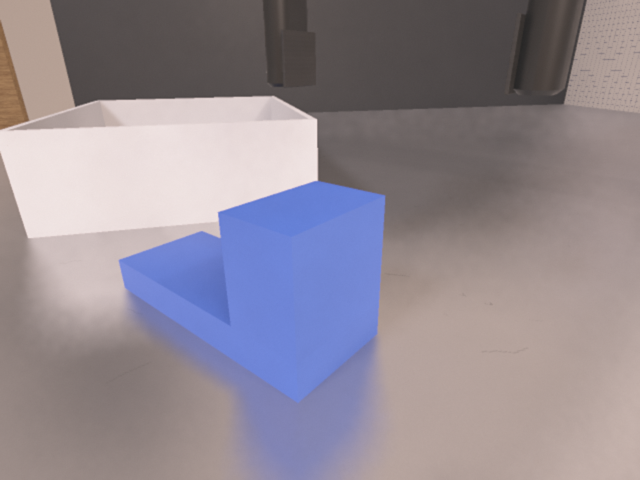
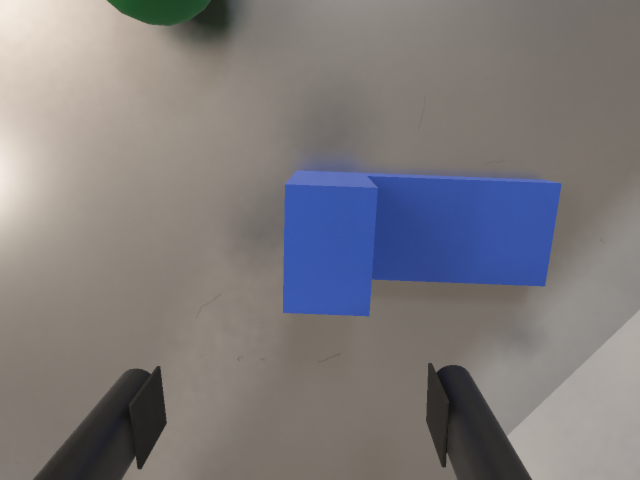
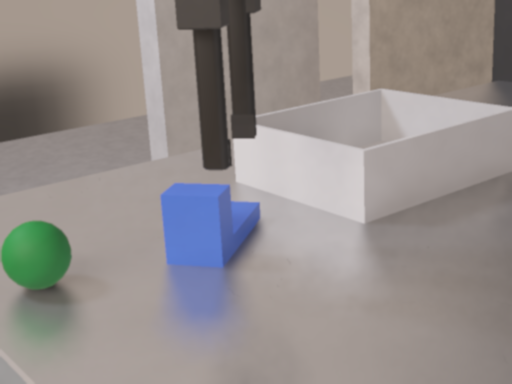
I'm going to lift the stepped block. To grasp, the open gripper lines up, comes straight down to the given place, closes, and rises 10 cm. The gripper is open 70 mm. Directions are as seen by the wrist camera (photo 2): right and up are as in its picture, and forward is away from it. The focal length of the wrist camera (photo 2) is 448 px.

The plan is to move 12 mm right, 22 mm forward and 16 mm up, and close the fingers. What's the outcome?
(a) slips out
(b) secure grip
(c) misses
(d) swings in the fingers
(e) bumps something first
c

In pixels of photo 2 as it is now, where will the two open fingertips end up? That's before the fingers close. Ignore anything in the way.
(225, 321) and (447, 318)
